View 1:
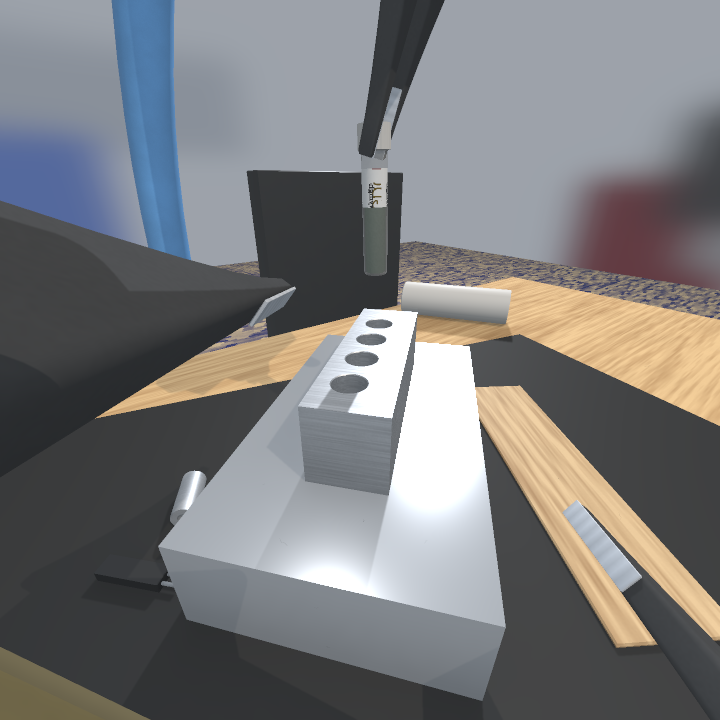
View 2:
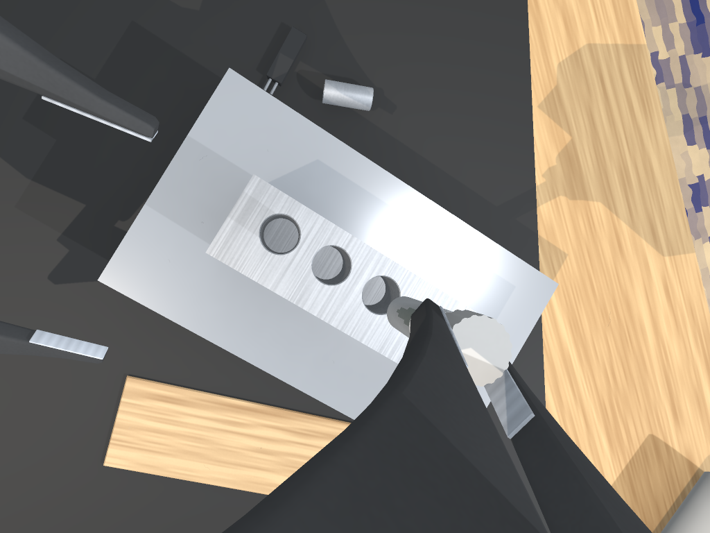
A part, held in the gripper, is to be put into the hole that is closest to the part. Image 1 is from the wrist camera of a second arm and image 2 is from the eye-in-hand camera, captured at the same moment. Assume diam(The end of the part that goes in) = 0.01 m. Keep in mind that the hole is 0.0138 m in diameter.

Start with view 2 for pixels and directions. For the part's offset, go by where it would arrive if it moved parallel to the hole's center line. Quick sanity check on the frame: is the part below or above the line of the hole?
Below

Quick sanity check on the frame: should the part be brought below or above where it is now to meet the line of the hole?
Above

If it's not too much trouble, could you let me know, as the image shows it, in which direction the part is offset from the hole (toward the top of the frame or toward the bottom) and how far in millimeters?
Toward the bottom of the frame, 1.7 mm

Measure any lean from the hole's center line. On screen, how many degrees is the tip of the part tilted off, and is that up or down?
2°, down

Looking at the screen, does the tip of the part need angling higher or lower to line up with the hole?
Higher

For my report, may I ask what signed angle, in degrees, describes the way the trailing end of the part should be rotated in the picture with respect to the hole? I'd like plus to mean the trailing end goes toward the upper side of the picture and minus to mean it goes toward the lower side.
-2°
